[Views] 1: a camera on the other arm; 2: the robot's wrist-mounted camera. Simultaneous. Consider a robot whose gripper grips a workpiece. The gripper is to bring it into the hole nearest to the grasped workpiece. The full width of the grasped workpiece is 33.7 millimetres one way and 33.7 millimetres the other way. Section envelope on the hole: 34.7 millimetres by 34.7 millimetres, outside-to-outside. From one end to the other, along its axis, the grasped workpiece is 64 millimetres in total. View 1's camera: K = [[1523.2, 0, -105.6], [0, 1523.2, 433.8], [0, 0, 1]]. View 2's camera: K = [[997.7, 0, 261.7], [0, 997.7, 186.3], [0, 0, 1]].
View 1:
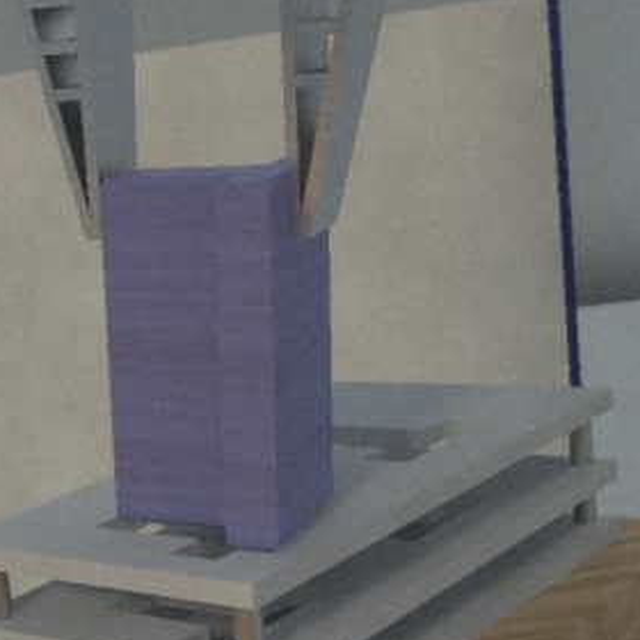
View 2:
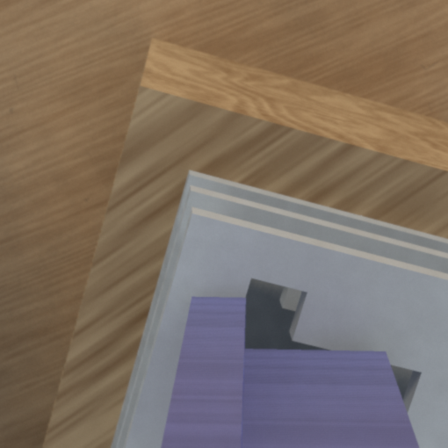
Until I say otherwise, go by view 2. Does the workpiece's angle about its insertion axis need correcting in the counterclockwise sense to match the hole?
No.
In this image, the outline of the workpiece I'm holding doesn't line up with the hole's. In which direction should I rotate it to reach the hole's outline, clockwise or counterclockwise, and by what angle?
Clockwise, 15°.
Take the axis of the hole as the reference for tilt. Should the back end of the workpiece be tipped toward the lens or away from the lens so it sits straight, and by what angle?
Away from the lens, 3°
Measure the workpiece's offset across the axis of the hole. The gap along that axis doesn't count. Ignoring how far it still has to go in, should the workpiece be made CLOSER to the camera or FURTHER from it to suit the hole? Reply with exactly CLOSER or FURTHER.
FURTHER
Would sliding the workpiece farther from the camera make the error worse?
No
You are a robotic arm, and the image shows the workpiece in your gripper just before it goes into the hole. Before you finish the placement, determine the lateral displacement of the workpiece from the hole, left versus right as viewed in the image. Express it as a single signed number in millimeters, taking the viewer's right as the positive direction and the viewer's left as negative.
-4.9 mm
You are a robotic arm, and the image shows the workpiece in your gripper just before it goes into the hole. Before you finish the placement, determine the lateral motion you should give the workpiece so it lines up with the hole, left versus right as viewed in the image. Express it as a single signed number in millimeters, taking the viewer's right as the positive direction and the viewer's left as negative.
+4.9 mm
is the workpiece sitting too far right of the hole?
no
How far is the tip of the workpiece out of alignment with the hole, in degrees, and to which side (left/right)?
4 degrees, right
